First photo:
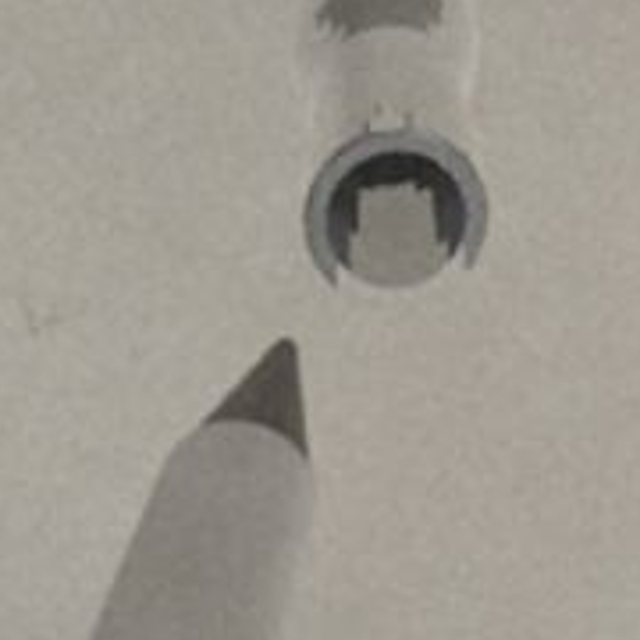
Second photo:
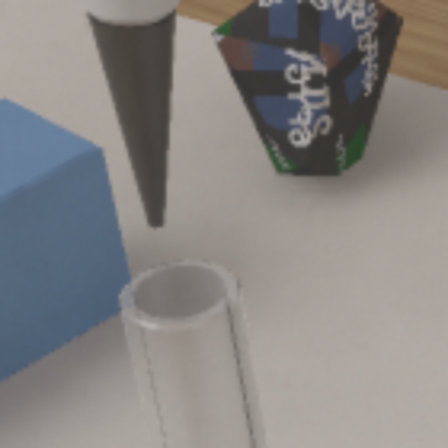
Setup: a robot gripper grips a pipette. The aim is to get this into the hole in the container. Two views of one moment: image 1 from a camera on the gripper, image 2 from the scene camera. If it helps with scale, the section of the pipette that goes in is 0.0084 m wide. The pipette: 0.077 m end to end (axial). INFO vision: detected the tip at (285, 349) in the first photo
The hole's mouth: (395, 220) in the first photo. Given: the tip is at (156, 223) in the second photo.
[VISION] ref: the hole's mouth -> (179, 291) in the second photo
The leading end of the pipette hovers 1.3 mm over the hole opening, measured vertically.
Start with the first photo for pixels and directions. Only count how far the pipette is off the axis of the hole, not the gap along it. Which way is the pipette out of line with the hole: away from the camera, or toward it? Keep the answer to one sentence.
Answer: It is out of line away from the camera.

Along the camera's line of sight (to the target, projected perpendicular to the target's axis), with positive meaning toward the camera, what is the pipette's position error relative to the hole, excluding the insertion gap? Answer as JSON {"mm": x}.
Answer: {"mm": -8.2}

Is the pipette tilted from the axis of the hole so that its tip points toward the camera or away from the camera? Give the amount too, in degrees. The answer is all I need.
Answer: Away, 1°

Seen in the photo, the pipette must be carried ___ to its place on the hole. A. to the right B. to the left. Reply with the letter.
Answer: A

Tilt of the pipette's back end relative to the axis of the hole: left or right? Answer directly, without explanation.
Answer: Left
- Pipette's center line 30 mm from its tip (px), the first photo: (221, 542)
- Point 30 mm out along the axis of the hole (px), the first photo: (408, 398)
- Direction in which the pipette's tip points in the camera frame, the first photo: [0.18, -0.50, 0.85]
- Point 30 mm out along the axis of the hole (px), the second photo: (124, 15)
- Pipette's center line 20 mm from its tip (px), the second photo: (135, 39)
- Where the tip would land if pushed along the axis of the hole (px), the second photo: (158, 234)
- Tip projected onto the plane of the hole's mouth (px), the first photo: (285, 342)
